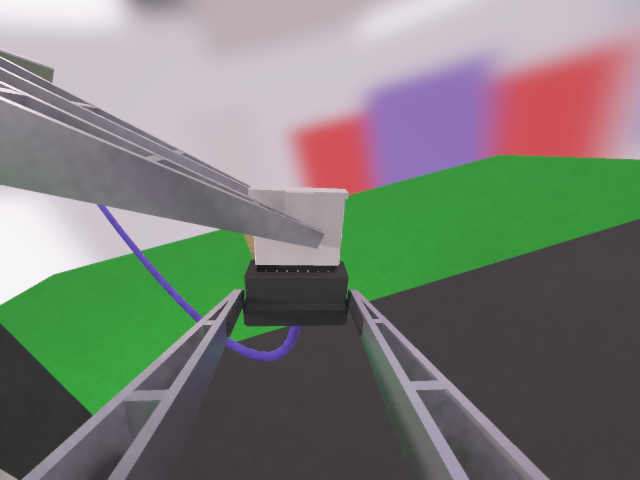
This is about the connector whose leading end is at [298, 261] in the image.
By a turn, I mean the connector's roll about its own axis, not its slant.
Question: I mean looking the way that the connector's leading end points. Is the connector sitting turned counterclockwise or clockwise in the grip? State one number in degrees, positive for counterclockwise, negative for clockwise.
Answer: -11
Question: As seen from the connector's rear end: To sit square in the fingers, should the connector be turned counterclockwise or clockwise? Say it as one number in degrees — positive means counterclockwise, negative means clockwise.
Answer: 11
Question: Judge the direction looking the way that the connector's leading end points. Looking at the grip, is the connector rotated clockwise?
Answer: yes
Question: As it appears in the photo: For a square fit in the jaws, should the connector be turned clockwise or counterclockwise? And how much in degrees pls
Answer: 11 degrees counterclockwise
